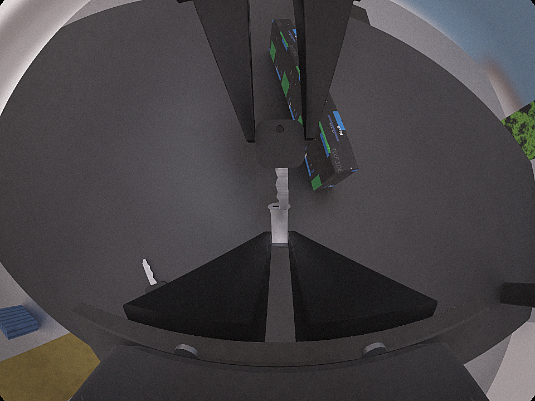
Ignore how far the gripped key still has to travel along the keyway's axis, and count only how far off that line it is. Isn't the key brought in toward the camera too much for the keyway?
Yes

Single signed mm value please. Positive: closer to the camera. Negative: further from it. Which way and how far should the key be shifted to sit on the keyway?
-7.9

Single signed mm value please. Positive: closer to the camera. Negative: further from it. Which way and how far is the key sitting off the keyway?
7.9

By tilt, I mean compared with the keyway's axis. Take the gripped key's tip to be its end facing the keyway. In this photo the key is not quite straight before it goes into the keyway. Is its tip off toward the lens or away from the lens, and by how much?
Toward the lens, 4°

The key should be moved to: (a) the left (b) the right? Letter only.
a

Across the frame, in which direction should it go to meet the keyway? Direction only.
left

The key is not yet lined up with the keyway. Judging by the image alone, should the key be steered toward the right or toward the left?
Toward the left
